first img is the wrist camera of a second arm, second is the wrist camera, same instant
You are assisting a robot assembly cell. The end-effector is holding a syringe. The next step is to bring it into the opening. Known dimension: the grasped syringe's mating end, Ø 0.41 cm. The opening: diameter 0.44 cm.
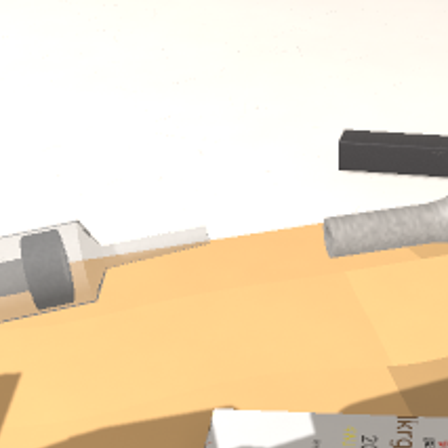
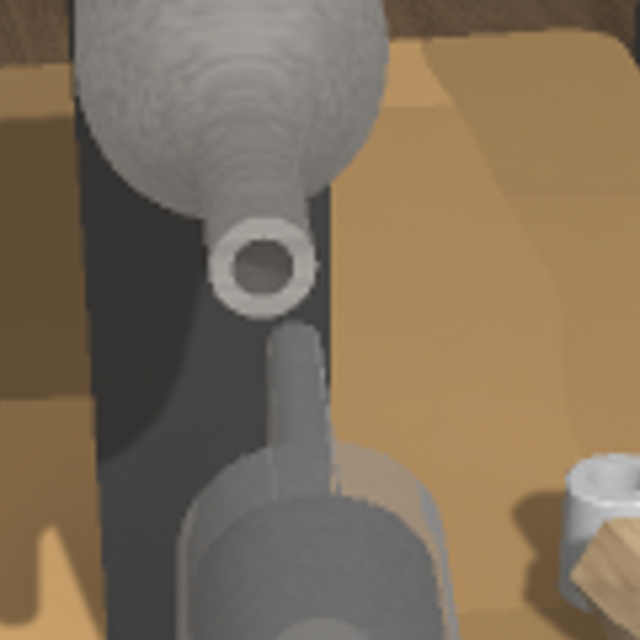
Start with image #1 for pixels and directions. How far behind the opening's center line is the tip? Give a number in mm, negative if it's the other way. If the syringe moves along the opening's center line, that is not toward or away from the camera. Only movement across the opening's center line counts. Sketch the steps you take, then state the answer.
Image #1: tip at [207, 234], opening at [328, 238]
Image #2: tip at [294, 345], opening at [262, 268]
Let g be the gap along the axis, d the offset away from image #1's camera, and s the offset downward in image #1
s ≈ -3.7 mm
In image #1 it looks 21.2 mm out along the axis: 0.98 g + 0.22 d = 21.2
In image #2 it looks 1.2 mm across the axis (right is positive): -0.92 d + 0.39 s = 1.2
Solving: g = 22.3 mm, d = -2.9 mm
Answer: -2.9
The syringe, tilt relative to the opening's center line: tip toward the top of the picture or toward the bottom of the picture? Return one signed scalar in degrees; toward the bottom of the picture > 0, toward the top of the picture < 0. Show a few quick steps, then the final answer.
Tip at [207, 234]
30 mm back along its center line: [41, 271]
If it were straight, that would be at [37, 259]
The difference has a component of 12.4 px toward the bottom of the picture
At about 5.74 px/mm, that's 12.4 / 5.74 = 2.2 mm
Its tail end leans asin(2.2 / 30) = 4° that way, so its tip points toward the top of the picture
Answer: -4
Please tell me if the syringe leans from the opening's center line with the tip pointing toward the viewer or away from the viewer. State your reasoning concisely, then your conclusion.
If it were straight, the syringe would be seen about 85° from end-on
It's seen about 89° from end-on
Its tail end leans 89 - 85 = 4° away from the viewer, so its tip points toward the viewer
Answer: toward
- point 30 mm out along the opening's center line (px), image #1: [167, 261]
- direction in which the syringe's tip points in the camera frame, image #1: [0.97, -0.22, 0.08]
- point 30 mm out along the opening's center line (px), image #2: [293, 470]
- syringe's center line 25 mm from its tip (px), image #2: [313, 586]
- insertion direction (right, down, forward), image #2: [0.00, -0.59, 0.80]
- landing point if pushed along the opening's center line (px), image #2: [270, 205]
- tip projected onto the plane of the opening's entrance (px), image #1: [328, 217]
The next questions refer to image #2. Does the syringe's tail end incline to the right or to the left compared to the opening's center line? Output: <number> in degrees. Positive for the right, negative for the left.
-2
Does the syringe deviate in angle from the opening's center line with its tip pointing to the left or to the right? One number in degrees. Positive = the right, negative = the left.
2
